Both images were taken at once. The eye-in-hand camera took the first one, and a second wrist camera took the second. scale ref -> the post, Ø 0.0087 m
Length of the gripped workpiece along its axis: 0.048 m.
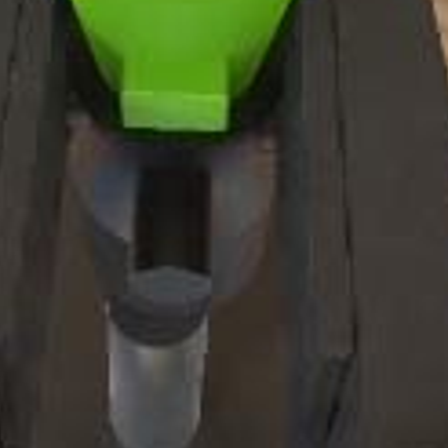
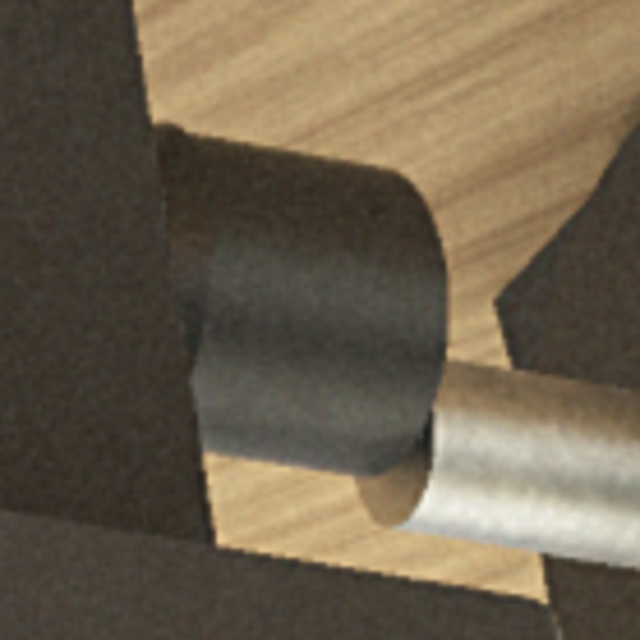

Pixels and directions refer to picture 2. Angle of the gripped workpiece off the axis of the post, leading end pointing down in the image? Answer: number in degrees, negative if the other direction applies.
-1
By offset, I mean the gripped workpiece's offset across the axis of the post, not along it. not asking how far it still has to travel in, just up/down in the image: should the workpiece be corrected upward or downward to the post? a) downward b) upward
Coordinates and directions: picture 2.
a
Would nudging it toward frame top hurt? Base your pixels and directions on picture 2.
Yes
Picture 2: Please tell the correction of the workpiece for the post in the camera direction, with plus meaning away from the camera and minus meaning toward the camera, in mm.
-2.3 mm
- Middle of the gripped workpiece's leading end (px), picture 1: (173, 224)
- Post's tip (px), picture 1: (157, 294)
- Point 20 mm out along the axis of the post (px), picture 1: (160, 174)
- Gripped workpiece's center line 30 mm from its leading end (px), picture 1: (178, 26)
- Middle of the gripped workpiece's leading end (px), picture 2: (374, 319)
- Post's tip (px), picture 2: (391, 436)
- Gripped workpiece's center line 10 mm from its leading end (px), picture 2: (194, 289)
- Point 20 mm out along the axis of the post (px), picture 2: (12, 373)
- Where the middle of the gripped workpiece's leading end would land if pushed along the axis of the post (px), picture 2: (378, 320)
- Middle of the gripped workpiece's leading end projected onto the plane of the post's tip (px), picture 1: (173, 225)
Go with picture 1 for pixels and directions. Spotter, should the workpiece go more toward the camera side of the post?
Yes
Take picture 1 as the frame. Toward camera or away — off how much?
6.0 mm away from the camera.
